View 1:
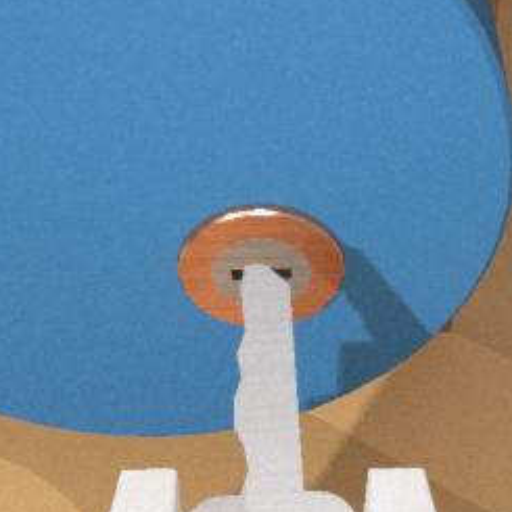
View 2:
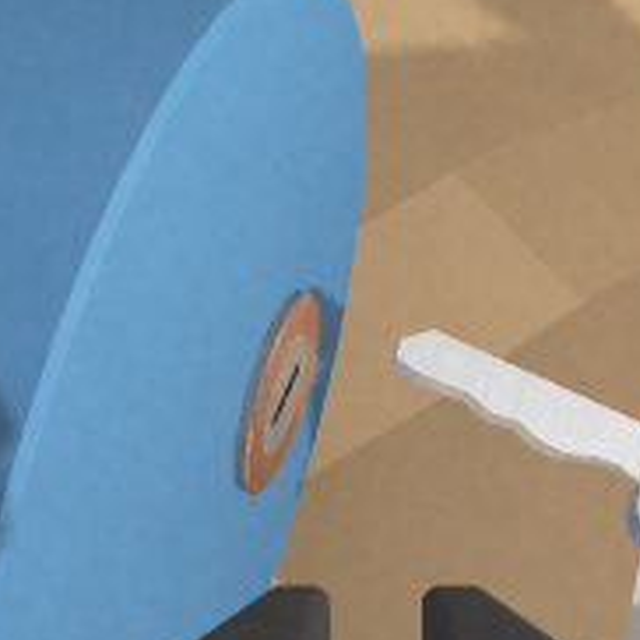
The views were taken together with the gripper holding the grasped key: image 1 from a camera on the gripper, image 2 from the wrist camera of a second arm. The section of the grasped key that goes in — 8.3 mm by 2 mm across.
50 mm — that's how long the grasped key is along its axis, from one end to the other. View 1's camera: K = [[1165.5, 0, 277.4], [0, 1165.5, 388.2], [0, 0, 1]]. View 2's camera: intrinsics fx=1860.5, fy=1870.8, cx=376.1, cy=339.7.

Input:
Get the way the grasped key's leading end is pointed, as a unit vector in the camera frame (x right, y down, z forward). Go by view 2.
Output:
[-0.91, -0.40, -0.11]

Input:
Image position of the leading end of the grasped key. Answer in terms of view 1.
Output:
[255, 268]

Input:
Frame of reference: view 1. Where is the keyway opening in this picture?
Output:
[261, 274]

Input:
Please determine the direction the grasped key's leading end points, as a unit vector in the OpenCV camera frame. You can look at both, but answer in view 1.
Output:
[-0.06, -0.94, 0.34]

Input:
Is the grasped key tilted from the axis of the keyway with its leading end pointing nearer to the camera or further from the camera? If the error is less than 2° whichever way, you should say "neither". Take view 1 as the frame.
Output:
Nearer

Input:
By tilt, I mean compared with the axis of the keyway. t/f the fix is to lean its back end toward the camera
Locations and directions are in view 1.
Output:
true

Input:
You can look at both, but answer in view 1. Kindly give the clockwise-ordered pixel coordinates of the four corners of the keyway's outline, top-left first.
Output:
[231, 269], [291, 268], [291, 278], [231, 280]

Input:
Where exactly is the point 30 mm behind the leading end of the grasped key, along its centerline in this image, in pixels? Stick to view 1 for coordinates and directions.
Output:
[268, 498]

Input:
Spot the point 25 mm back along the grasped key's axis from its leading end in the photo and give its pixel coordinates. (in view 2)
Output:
[603, 445]

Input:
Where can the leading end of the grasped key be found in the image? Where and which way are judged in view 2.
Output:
[395, 352]

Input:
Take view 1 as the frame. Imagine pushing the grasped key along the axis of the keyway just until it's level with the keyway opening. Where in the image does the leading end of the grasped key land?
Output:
[255, 196]

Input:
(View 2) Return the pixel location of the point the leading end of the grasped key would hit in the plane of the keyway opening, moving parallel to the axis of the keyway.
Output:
[280, 320]

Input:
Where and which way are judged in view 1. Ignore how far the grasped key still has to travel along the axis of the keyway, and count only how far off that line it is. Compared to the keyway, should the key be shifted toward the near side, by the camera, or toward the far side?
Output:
Toward the far side, 14.8 mm.

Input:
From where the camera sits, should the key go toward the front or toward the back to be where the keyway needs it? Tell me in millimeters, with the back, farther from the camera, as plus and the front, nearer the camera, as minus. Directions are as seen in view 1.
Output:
+14.8 mm

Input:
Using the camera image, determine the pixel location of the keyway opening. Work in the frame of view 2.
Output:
[285, 395]

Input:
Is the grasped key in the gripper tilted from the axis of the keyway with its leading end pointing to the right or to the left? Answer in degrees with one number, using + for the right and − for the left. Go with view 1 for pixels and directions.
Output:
-3

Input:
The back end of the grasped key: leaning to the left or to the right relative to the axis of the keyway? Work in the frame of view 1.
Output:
Right

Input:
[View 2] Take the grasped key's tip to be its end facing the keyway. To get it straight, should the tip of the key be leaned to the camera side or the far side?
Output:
Lean it 17° to the far side.

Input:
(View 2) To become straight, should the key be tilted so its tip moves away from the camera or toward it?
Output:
It should be tilted so its tip moves away from the camera.

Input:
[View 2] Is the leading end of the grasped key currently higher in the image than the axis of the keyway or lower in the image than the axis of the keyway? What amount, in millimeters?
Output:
Higher, 7.9 mm

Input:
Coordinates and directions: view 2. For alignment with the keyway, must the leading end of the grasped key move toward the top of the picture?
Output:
No

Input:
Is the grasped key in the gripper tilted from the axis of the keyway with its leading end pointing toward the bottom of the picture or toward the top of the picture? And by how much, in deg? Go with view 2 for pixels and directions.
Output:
Up, 8°

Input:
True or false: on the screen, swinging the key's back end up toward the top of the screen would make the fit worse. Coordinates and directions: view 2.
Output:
False
